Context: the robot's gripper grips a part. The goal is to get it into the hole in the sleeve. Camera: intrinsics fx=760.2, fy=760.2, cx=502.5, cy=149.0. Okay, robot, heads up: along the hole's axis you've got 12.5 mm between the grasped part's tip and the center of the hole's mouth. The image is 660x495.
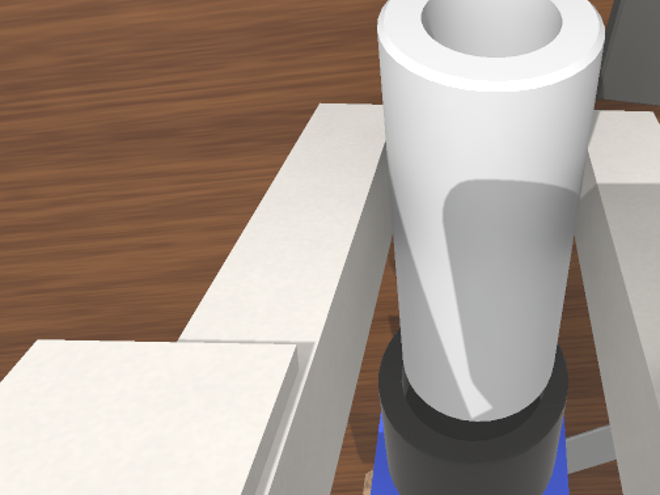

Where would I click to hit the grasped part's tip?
(479, 351)
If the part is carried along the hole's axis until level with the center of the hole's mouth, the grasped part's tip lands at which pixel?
(477, 382)
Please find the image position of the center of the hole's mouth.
(474, 372)
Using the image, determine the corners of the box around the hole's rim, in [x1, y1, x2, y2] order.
[401, 313, 545, 440]
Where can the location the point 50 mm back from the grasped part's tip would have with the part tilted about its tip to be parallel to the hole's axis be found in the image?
(485, 185)
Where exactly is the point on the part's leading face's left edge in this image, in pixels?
(403, 349)
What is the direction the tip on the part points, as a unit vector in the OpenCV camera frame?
[-0.04, 0.75, 0.66]
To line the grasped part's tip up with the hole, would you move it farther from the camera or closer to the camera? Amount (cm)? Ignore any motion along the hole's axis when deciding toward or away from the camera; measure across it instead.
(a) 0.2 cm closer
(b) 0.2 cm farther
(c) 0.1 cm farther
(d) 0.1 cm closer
b
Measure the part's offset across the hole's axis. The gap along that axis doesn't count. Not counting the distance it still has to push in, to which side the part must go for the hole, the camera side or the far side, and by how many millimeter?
To the far side, 2 mm.
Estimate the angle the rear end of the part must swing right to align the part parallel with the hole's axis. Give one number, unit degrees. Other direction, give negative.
0
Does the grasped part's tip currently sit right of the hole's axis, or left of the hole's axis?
Right
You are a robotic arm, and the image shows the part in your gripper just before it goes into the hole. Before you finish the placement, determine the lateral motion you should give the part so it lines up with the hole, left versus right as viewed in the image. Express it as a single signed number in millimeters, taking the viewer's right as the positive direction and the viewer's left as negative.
-1 mm
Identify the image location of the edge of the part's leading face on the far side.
(480, 290)
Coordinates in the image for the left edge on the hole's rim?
(402, 370)
